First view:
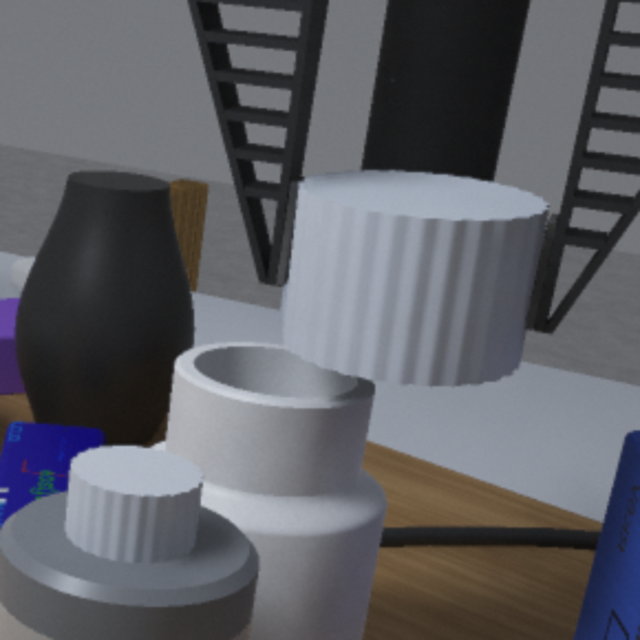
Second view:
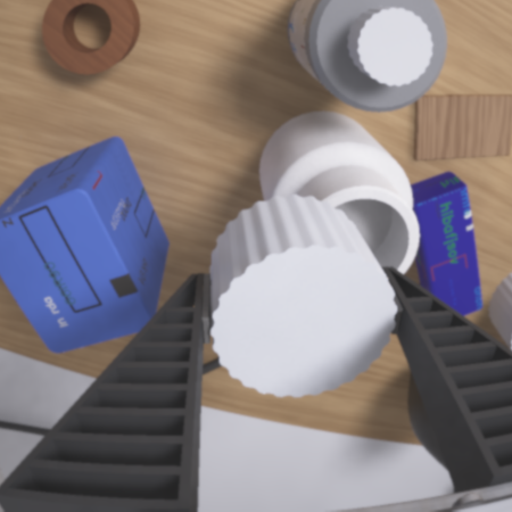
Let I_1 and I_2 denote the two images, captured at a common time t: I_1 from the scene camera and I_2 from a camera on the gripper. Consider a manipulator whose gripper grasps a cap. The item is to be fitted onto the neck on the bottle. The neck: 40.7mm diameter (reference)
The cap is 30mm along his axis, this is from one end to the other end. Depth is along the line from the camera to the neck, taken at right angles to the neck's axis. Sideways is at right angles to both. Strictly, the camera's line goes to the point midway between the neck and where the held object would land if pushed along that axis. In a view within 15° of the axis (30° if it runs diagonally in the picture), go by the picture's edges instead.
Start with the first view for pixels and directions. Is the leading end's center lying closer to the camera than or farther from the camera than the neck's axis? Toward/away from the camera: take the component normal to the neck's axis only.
closer
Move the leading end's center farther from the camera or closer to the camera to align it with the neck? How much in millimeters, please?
farther, 3.3 mm
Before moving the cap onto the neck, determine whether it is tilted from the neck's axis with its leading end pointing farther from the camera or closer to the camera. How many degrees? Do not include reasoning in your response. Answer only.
farther, 1°
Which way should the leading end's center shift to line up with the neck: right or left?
left
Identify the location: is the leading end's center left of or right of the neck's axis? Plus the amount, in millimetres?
right, 23.4 mm
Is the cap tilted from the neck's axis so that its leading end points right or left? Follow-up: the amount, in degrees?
right, 2°
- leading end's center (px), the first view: [399, 348]
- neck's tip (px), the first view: [275, 370]
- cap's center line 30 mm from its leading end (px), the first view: [422, 194]
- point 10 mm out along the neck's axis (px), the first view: [282, 323]
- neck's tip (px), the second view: [359, 247]
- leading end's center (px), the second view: [288, 267]
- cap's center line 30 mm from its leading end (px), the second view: [306, 329]
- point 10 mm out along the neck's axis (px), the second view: [367, 263]
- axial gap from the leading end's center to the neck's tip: 9.1 mm
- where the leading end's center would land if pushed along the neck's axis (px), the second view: [285, 252]
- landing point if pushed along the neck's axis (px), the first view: [391, 392]
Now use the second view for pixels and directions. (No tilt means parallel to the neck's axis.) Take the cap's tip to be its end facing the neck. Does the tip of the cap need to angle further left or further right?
Further right
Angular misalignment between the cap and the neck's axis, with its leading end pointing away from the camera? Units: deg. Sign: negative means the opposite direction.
1
